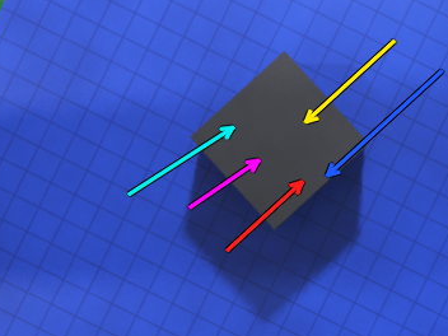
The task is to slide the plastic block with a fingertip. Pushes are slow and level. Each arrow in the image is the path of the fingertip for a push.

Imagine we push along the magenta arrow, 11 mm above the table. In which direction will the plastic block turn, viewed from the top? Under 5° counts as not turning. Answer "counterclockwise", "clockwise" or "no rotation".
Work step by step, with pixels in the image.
The push goes from (190, 207) to (258, 160).
In the image, it goes mostly right.
The center of mass is at (281, 143).
The push's line passes through the center of mass.
Pushing right, through the center of mass, slides it with almost no turn.
Answer: no rotation
